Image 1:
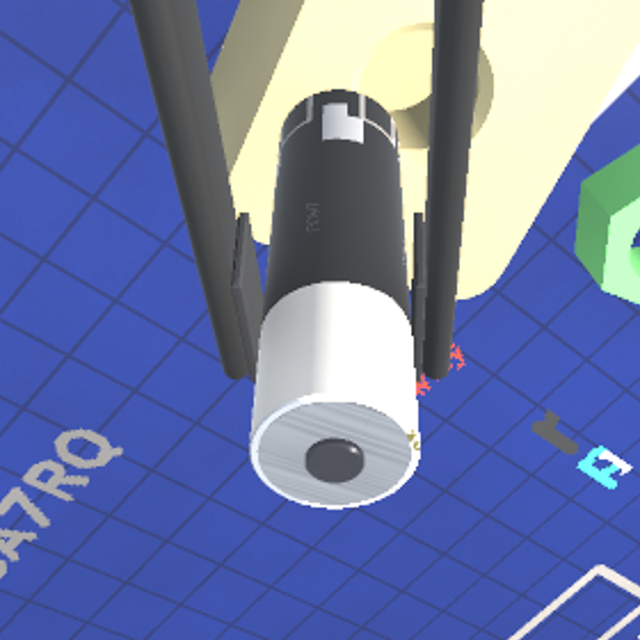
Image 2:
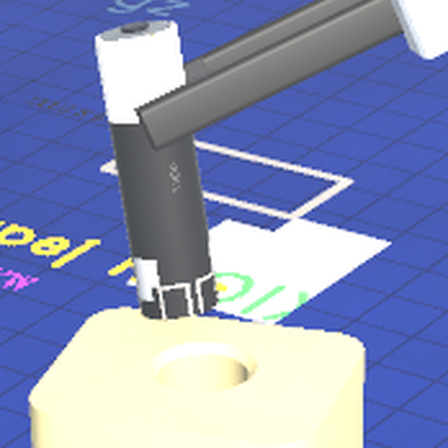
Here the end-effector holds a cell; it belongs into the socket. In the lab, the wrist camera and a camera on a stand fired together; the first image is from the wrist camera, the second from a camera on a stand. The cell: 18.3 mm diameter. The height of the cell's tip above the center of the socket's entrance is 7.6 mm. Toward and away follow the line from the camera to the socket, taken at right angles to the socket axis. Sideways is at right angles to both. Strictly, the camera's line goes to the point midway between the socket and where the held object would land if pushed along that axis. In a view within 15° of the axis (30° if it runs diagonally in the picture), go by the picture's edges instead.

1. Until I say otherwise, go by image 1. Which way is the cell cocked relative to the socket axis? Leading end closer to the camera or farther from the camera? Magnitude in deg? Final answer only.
0°
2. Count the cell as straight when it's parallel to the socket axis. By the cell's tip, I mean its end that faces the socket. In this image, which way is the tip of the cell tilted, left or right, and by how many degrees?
Right, 13 degrees
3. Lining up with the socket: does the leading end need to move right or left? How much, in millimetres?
14.9 mm right
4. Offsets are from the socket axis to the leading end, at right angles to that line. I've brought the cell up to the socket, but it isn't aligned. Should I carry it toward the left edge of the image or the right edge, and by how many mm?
The right edge, 14.9 mm
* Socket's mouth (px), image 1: x=422, y=97
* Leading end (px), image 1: x=339, y=141
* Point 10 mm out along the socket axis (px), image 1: x=438, y=121
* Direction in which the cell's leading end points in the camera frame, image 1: [-0.03, -0.67, 0.75]
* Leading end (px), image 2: x=180, y=308
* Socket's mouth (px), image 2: x=203, y=366
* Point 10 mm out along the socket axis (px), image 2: x=202, y=327
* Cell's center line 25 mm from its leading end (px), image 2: x=163, y=203
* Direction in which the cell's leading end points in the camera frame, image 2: [0.19, 0.92, 0.33]
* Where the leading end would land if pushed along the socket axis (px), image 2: x=180, y=337
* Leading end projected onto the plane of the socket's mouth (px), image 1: x=330, y=122
